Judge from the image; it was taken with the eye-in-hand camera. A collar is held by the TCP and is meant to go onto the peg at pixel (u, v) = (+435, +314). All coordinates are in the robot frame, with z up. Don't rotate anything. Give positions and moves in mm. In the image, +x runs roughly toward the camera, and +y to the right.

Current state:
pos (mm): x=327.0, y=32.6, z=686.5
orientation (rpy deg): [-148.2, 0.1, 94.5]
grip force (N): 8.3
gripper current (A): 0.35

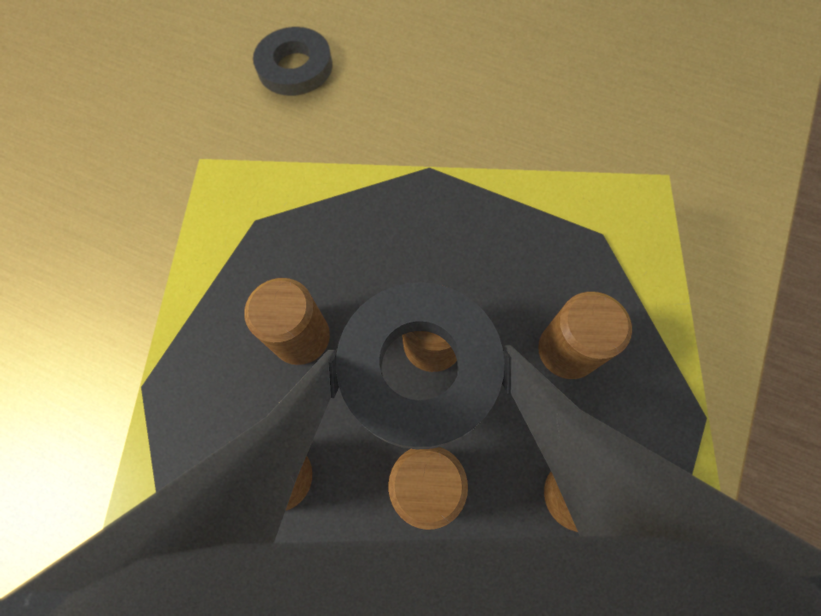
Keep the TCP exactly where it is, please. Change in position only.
x=0.0, y=0.0, z=0.0
